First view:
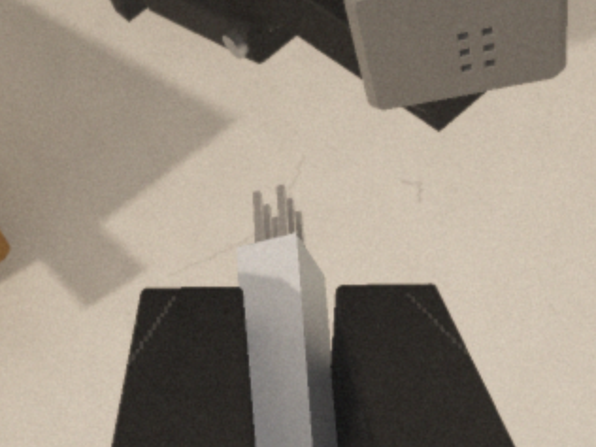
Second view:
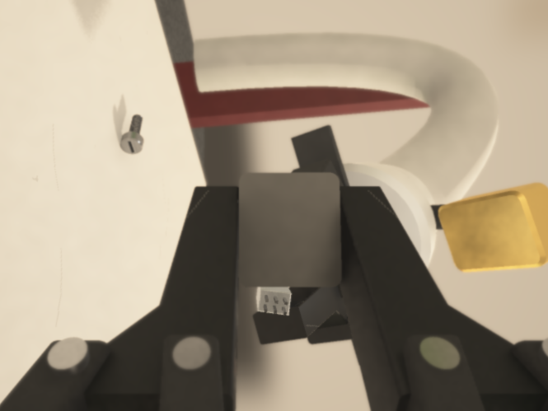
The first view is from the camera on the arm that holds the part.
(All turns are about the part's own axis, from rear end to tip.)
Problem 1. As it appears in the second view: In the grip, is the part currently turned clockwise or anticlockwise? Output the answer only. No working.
clockwise
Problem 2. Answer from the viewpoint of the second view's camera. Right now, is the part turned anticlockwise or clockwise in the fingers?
clockwise
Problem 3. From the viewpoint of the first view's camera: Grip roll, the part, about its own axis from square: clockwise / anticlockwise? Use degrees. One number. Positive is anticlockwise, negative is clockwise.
+23.6
